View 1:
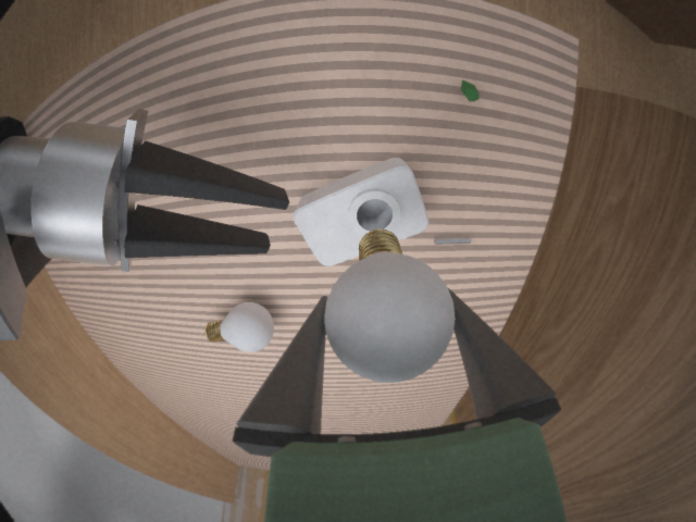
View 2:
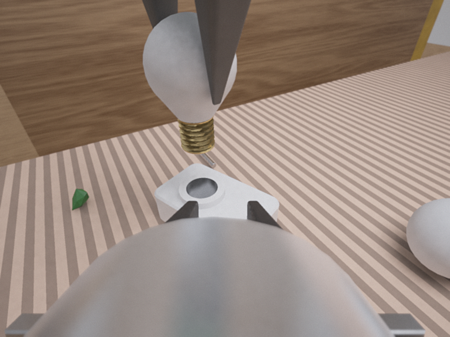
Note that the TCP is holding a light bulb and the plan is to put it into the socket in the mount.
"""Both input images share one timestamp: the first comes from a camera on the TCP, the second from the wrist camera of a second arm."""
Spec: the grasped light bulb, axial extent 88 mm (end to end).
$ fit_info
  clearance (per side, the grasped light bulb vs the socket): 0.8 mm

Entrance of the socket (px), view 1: [374, 215]
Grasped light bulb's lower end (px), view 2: [198, 145]
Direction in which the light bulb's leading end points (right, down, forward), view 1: [-0.02, -0.58, 0.82]
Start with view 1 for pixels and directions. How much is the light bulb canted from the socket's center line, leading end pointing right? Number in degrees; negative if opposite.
1
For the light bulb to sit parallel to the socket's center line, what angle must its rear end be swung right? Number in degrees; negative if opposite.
1
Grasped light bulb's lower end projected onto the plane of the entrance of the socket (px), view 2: [202, 188]
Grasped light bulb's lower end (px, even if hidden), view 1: [378, 246]
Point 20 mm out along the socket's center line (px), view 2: [200, 169]
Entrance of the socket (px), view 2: [201, 187]
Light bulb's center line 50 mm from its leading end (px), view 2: [192, 80]
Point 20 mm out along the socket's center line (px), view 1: [377, 228]
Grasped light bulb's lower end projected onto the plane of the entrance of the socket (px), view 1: [373, 215]
